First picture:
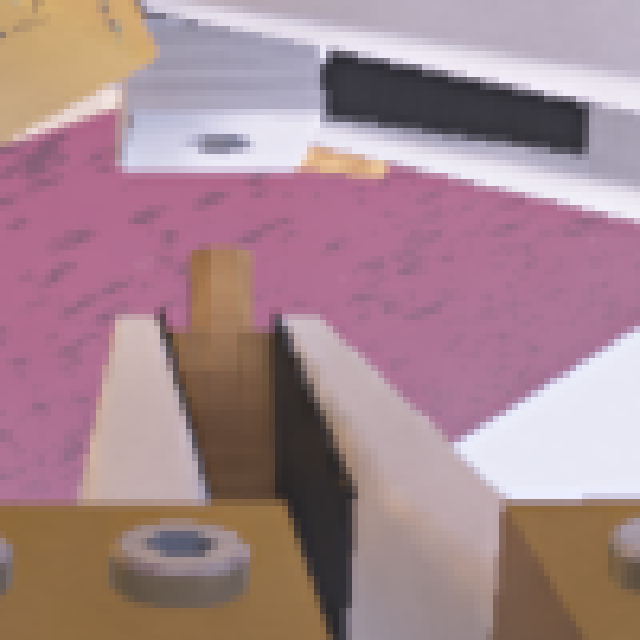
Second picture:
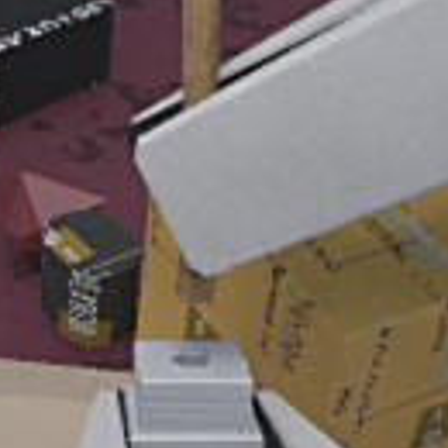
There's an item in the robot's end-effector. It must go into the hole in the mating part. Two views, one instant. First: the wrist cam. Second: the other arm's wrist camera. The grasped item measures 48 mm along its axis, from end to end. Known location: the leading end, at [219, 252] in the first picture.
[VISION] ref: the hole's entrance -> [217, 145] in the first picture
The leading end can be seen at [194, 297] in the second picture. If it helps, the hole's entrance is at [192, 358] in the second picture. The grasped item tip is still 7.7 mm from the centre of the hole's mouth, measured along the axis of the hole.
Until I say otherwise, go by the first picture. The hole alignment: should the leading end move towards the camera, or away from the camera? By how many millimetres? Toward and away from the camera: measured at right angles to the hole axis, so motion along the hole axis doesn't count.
0.0 mm
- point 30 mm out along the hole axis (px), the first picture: [224, 575]
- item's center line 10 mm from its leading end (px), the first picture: [221, 395]
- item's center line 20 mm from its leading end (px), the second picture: [199, 130]
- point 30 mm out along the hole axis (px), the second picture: [200, 111]
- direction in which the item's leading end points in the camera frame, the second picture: [0.00, 0.94, 0.34]
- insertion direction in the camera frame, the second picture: [0.00, 0.94, 0.34]
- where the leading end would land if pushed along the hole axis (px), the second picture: [192, 358]
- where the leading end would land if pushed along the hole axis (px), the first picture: [217, 145]
